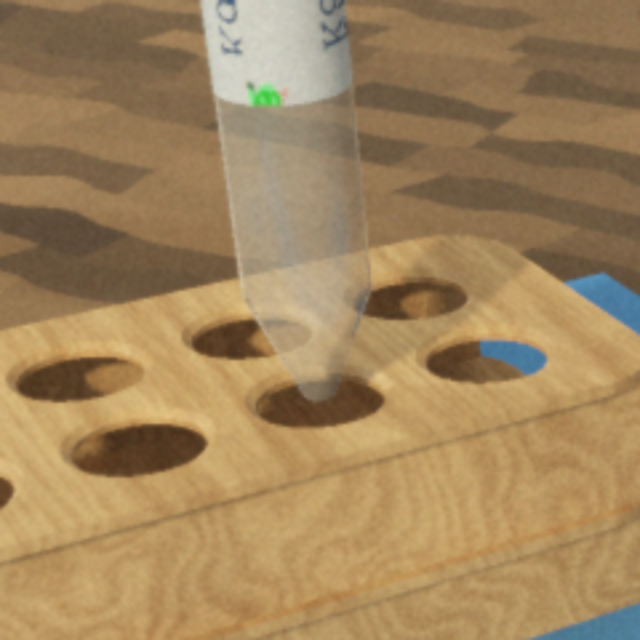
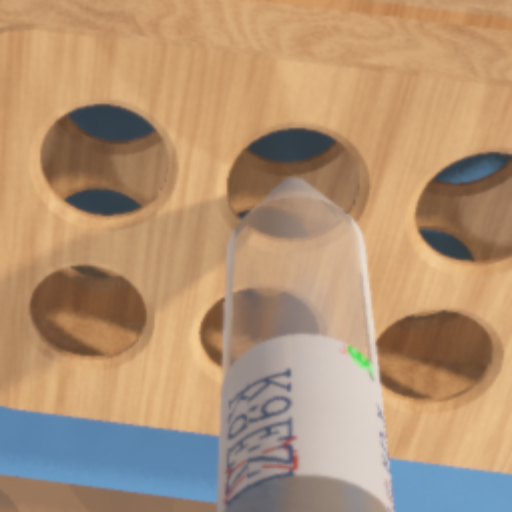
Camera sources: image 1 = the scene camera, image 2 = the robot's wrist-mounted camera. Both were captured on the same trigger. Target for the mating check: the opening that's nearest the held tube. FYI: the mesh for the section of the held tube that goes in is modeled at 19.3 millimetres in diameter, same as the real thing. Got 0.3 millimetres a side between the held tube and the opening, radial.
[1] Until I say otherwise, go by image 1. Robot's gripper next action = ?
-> It's lined up and straight, so slide it straight in.
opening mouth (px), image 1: (319,394)
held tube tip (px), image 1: (319,394)
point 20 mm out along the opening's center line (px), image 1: (305,272)
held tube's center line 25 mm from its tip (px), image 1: (301,239)
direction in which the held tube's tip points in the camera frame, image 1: [0.01, 0.84, 0.55]
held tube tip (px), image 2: (292,191)
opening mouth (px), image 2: (292,190)
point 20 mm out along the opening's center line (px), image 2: (295,266)
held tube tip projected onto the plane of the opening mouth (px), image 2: (292,190)
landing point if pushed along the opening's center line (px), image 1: (319,394)
